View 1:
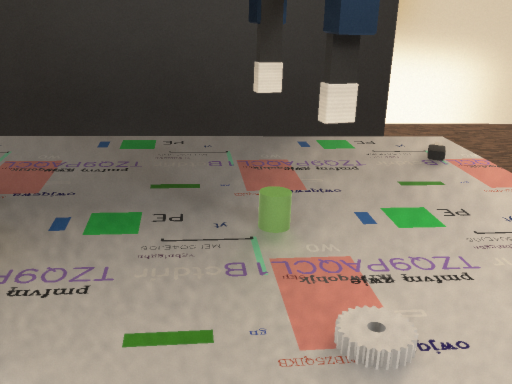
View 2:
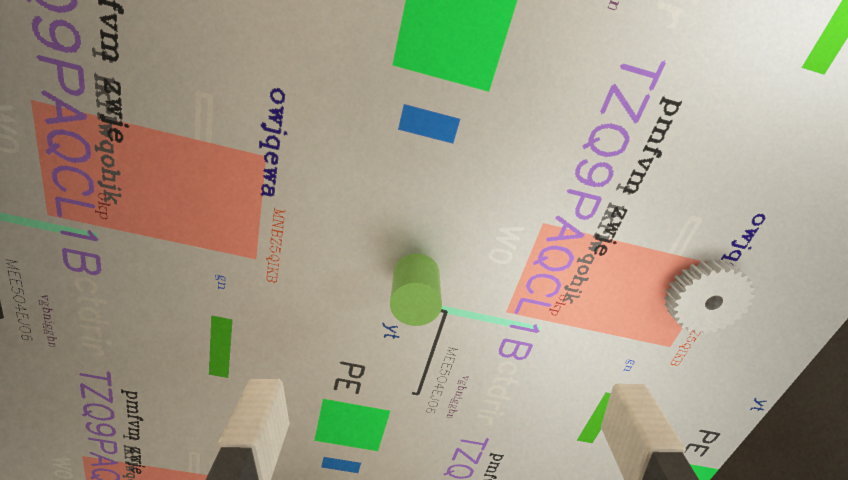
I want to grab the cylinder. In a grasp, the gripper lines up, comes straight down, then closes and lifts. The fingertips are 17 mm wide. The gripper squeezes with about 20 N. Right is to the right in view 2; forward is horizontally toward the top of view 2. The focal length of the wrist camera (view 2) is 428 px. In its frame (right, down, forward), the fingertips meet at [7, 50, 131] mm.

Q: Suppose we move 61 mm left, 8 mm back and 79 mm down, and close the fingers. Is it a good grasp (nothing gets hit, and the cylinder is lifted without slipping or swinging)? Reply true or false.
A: false

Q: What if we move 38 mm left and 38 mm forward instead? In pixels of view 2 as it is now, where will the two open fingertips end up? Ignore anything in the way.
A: [121, 299] and [490, 305]

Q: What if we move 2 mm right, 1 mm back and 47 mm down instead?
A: [325, 314] and [566, 318]

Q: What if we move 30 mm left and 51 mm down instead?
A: [248, 304] and [486, 308]

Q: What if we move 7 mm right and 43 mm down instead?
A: [336, 317] and [583, 320]

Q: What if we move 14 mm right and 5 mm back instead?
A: [334, 414] and [647, 417]

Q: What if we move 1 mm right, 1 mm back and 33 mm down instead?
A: [313, 335] and [573, 339]

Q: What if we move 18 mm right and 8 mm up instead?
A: [340, 424] and [677, 428]

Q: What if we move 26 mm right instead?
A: [370, 402] and [688, 406]
